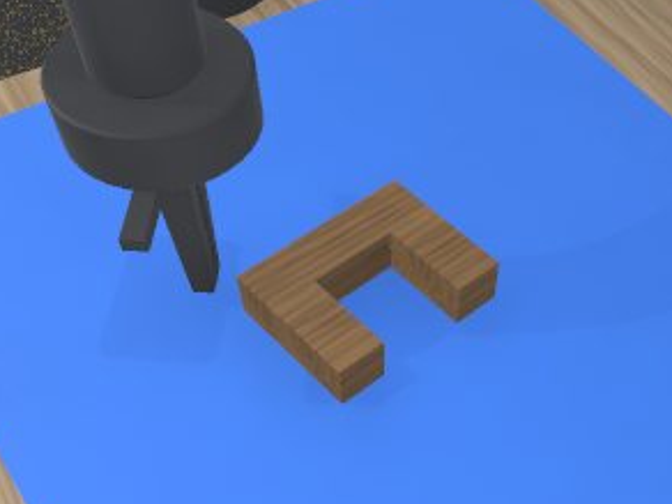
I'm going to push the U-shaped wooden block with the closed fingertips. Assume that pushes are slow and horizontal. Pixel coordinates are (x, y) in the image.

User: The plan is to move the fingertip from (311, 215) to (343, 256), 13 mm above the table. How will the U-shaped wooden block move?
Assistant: It slides along with almost no turn.
